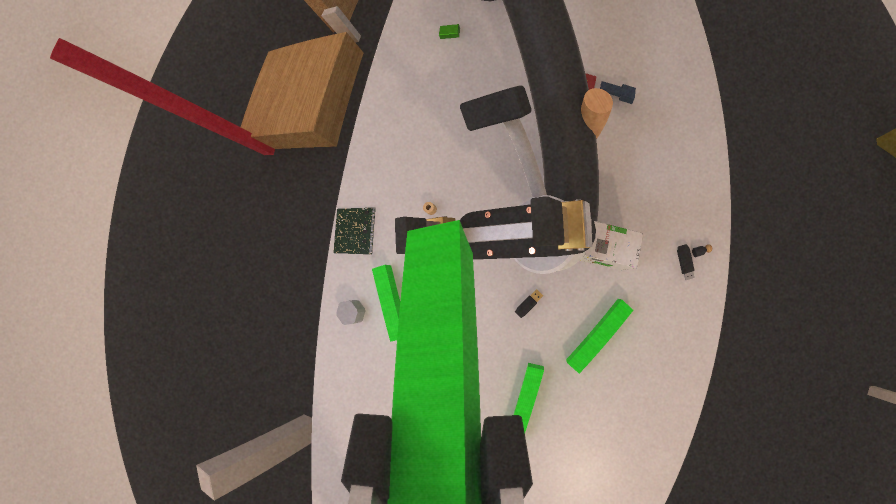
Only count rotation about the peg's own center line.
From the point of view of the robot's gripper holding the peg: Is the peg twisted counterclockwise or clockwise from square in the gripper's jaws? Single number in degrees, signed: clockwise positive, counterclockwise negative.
-17
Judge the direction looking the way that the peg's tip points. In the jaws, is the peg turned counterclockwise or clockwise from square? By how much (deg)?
17 deg counterclockwise
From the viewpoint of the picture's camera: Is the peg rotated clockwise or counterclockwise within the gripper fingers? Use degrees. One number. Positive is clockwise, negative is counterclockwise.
-17
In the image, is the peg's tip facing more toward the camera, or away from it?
Away
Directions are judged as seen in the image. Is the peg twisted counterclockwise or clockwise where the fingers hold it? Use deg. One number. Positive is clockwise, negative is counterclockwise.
-17
